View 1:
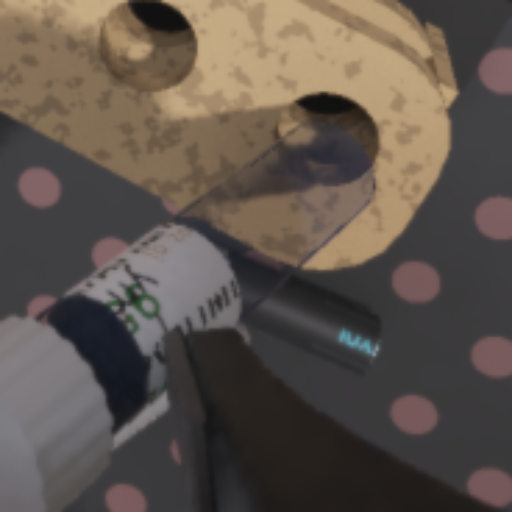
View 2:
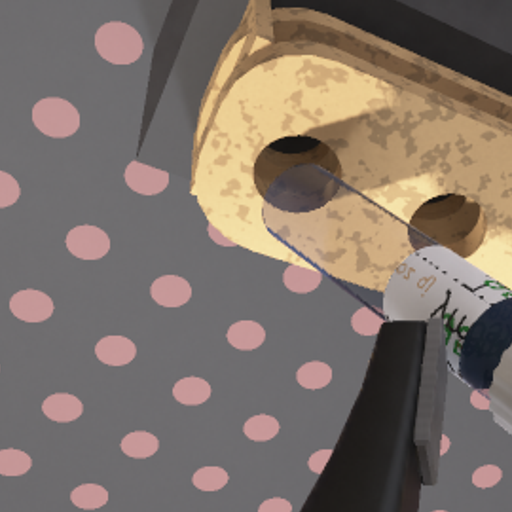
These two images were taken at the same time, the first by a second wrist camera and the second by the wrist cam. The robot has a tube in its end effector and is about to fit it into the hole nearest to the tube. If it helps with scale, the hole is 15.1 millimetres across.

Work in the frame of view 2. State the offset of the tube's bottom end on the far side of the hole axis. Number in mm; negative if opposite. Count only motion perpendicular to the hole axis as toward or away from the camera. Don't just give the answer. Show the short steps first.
View 2: tip at [297, 201], hole at [298, 174]
View 1: tip at [331, 165], hole at [326, 139]
Let g be the gap along the axis, d the offset away from view 2's camera, and s the offset to the right in view 2
s ≈ -0.6 mm
In view 2 it looks 4.4 mm out along the axis: 0.45 g + 0.89 d = 4.4
In view 1 it looks 3.6 mm out along the axis: 0.45 g - 0.89 d = 3.6
Solving: g = 8.9 mm, d = 0.4 mm
Answer: +0.4
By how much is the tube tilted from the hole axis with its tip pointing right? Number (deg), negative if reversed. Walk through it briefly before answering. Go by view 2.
Tip at [297, 201]
50 mm back along its center line: [488, 335]
If it were straight, that would be at [317, 384]
The difference has a component of 177.6 px right
At about 7.52 px/mm, that's 177.6 / 7.52 = 23.6 mm
Its rear end leans asin(23.6 / 50) = 28° that way, so its tip points left
Answer: -28
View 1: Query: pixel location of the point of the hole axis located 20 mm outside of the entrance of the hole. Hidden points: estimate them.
[326, 209]
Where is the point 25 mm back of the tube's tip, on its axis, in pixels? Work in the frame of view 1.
[234, 244]
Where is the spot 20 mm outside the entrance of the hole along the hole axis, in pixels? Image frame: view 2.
[304, 231]
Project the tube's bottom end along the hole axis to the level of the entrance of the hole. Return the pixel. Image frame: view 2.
[294, 177]
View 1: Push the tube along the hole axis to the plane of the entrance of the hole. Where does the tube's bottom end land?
[331, 137]
